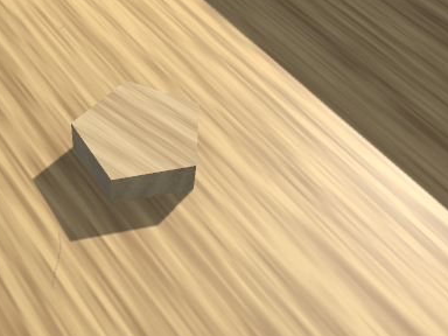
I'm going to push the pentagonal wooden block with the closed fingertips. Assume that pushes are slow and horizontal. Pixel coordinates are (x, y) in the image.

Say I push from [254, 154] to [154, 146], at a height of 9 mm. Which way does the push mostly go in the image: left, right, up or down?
left

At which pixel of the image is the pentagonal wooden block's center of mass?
[140, 140]

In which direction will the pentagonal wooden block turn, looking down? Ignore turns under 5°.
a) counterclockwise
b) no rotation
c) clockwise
b
